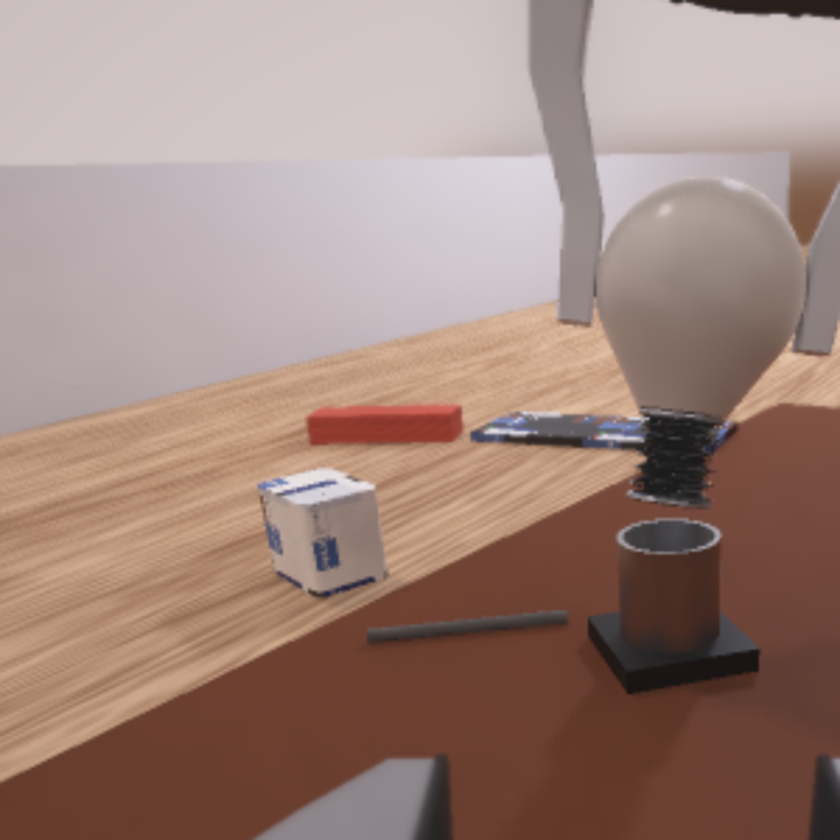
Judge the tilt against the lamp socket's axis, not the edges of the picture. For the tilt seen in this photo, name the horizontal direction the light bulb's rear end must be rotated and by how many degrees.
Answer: Left, 9°
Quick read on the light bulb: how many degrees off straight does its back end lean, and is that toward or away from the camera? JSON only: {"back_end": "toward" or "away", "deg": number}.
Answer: {"back_end": "away", "deg": 14}
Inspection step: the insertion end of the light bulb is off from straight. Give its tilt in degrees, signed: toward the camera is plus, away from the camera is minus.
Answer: 14°
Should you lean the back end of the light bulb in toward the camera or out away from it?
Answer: toward
